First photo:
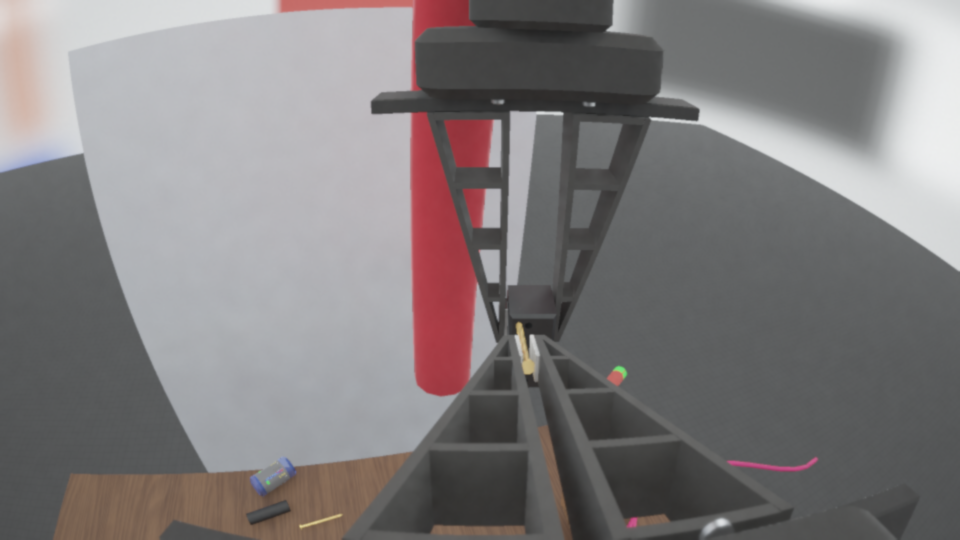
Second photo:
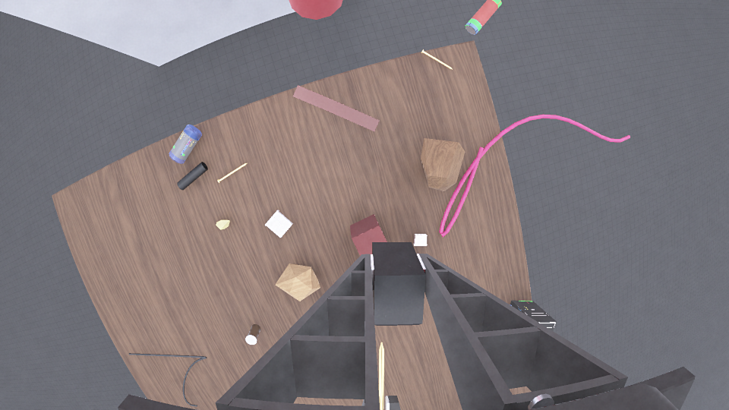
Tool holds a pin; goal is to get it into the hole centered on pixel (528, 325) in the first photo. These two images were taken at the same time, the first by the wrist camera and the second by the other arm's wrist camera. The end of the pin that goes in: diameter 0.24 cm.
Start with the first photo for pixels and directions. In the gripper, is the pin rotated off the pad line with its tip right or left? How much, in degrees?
0°
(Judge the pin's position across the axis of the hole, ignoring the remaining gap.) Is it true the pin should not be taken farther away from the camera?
No
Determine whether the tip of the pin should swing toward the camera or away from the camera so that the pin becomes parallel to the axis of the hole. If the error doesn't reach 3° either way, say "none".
toward
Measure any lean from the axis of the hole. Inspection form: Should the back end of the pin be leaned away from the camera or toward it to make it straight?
The back end should be leaned 18° away from the camera.
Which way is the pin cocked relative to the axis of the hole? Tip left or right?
left
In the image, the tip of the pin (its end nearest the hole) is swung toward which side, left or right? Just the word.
left
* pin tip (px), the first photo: (518, 322)
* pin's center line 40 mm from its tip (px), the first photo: (526, 360)
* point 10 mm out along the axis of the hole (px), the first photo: (530, 339)
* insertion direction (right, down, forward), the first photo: [0.01, -0.53, 0.85]
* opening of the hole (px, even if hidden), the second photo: (393, 321)
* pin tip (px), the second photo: (381, 342)
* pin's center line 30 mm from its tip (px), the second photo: (381, 402)
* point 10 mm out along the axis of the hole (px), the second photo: (392, 339)
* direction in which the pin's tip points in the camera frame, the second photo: [0.00, -0.99, 0.14]
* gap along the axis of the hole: 6.9 mm
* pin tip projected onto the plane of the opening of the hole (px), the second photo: (381, 329)
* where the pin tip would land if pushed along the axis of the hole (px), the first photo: (517, 313)
